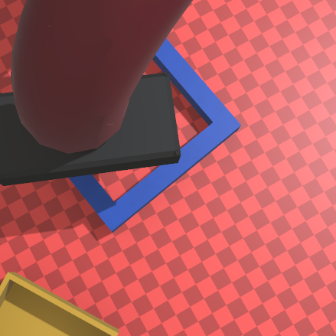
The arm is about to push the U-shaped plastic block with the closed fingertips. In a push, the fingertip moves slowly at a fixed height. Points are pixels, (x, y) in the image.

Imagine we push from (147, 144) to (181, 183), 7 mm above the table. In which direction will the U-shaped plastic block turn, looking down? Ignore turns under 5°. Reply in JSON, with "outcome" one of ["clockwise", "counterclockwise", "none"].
{"outcome": "none"}
